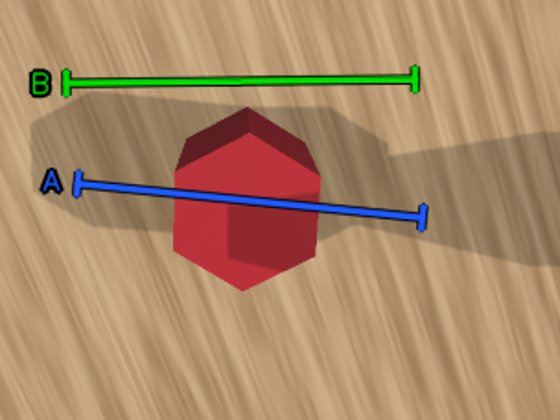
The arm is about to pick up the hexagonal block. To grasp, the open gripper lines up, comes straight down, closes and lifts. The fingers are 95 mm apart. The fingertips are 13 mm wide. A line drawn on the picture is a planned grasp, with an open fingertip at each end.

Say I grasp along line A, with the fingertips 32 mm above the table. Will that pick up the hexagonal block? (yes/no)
yes
